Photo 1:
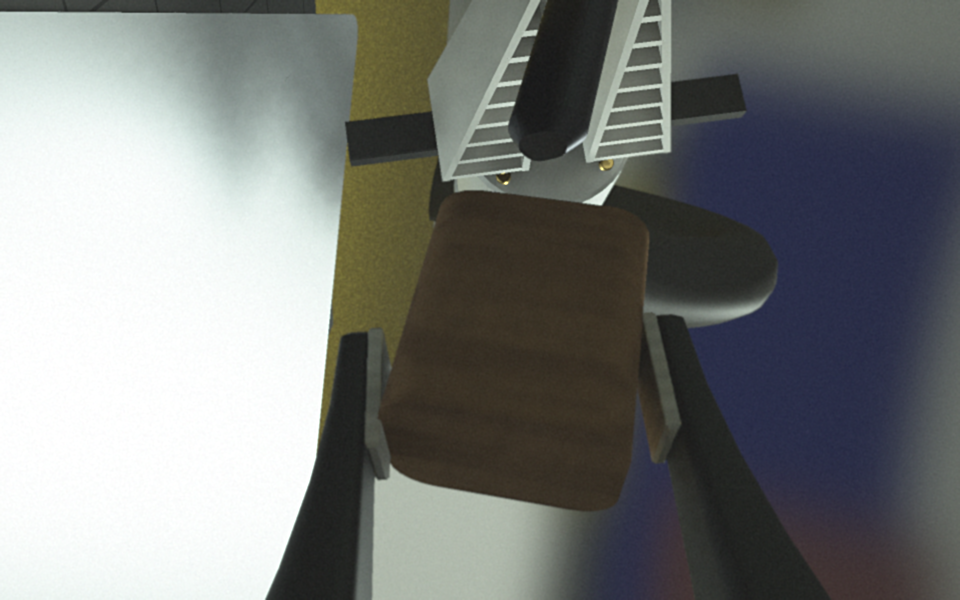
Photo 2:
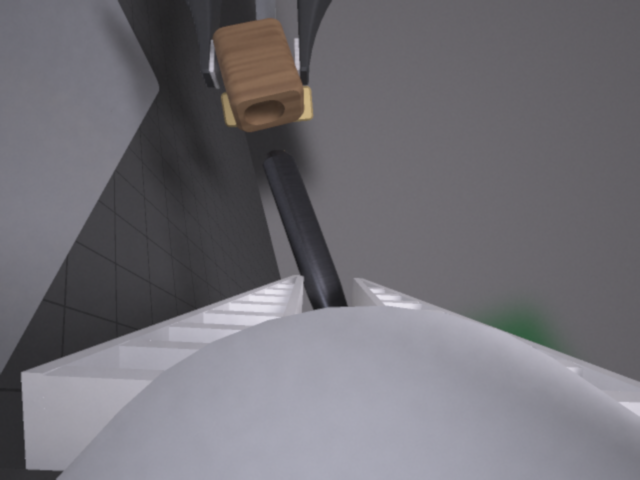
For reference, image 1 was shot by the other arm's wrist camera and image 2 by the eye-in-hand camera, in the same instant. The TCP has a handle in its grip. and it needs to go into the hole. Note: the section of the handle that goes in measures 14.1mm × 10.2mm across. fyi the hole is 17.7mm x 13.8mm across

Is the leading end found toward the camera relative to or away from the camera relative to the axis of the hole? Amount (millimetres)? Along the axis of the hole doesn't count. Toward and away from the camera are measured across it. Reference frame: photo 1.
toward, 2.9 mm
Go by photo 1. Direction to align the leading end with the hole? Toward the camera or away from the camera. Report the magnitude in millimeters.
away, 2.9 mm
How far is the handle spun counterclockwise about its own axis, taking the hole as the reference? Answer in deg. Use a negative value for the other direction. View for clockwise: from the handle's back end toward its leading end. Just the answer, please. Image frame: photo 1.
-29
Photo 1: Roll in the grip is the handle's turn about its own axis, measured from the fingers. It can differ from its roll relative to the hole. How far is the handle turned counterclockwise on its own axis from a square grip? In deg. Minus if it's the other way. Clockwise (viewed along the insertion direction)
-29
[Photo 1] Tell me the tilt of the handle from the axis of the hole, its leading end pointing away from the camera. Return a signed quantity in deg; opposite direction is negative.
3
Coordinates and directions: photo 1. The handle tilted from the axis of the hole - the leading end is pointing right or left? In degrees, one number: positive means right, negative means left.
-3
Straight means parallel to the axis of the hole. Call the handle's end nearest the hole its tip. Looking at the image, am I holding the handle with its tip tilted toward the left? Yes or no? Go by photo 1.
Yes
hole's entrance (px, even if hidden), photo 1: (525, 242)
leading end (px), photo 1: (542, 146)
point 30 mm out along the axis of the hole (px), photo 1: (551, 115)
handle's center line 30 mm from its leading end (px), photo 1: (573, 33)
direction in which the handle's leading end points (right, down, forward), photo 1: [-0.23, 0.81, -0.54]
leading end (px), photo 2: (275, 154)
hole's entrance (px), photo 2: (264, 112)
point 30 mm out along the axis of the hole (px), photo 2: (282, 174)
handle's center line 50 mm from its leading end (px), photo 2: (316, 266)
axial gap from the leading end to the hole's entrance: 18.6 mm
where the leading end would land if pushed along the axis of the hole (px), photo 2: (264, 117)
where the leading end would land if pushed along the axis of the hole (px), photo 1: (525, 230)
